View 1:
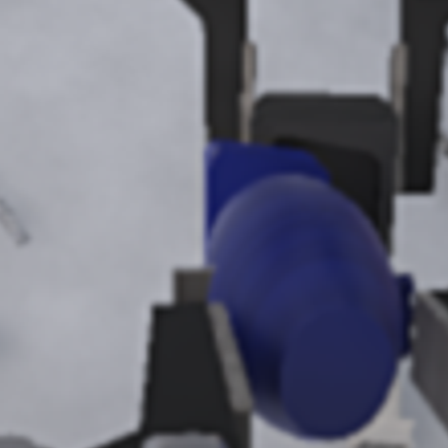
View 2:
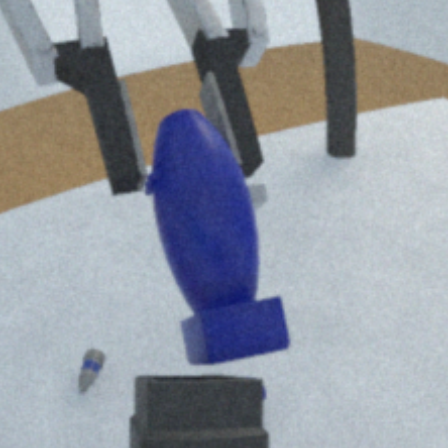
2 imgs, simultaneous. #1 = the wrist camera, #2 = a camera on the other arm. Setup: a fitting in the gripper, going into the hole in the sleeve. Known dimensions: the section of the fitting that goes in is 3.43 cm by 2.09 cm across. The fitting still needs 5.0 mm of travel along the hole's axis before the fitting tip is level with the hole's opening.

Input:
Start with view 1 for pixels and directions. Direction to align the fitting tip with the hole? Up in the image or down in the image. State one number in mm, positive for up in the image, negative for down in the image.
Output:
-0.8

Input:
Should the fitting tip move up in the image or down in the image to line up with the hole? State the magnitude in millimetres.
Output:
0.8 mm down

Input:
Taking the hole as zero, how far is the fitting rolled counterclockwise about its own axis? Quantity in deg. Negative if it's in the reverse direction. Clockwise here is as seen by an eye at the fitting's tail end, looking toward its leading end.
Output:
2

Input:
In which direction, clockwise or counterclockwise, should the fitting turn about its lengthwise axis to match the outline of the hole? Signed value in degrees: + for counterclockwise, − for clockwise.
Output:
-2
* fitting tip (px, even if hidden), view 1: [258, 227]
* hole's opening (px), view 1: [322, 226]
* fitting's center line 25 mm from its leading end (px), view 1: [279, 267]
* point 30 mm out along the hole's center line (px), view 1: [325, 272]
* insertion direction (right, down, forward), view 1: [0.18, -0.01, 0.98]
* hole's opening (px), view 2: [191, 377]
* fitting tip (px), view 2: [234, 358]
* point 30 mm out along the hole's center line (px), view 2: [188, 266]
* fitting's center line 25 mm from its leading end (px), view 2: [215, 267]
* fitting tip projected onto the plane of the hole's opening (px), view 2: [234, 376]
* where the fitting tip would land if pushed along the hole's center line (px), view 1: [259, 221]

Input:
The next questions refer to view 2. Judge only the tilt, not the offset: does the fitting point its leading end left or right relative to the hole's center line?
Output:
right
